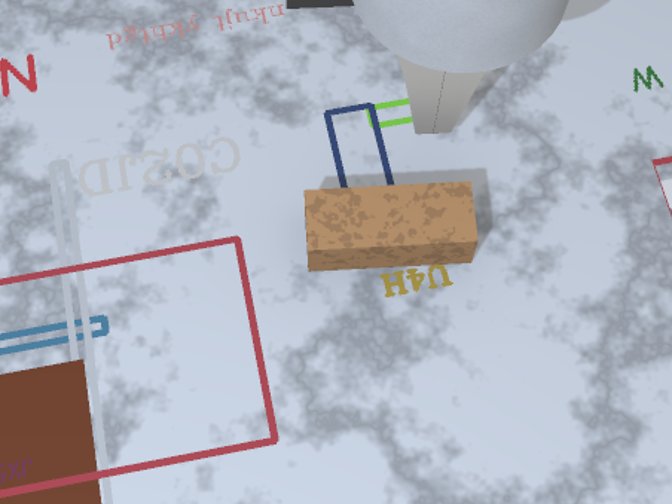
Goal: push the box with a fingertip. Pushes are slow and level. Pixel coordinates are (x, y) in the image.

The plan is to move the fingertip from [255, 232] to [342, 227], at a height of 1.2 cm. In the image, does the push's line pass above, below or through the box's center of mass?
Through it

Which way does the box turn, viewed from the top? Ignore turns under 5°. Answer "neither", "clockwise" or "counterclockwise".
neither
